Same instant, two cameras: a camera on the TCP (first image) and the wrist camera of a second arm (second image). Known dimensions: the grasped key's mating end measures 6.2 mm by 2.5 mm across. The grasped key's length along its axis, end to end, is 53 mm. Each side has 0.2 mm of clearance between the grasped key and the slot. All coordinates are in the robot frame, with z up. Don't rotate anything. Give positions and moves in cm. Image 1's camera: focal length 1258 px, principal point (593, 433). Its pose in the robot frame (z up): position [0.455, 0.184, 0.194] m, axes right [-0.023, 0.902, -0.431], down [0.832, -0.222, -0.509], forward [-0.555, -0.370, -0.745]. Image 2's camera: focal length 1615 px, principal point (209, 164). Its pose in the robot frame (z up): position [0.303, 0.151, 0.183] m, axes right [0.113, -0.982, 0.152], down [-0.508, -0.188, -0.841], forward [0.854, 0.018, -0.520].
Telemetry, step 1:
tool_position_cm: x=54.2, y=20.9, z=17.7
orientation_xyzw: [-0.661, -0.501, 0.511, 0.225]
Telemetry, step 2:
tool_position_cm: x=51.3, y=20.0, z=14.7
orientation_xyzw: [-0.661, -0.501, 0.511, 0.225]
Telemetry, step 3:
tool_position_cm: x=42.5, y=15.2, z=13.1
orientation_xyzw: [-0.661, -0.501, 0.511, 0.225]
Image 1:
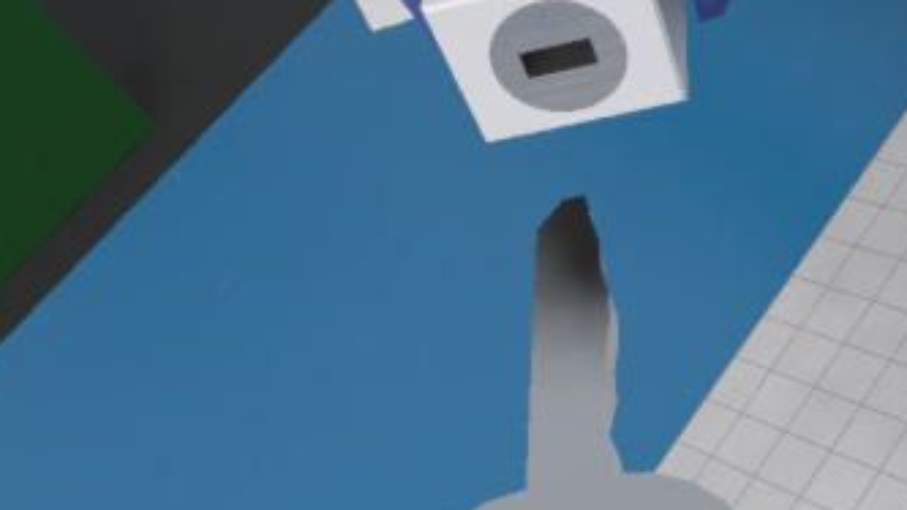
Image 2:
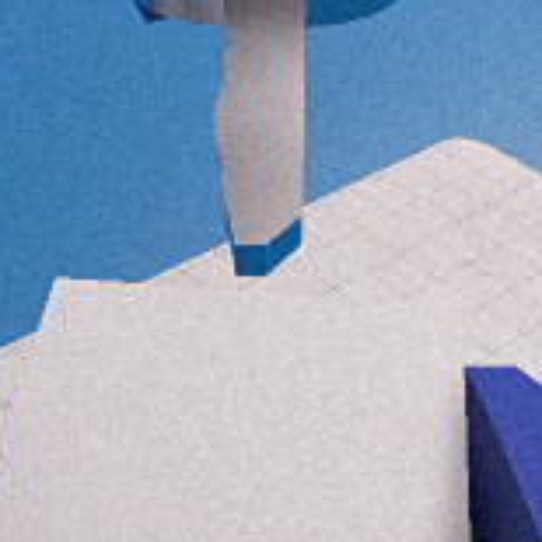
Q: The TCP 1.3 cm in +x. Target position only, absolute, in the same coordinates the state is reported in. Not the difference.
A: x=43.8, y=15.2, z=13.1

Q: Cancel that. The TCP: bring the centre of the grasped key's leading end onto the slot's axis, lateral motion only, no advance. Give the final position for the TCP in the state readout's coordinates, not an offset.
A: x=42.5, y=15.1, z=13.3
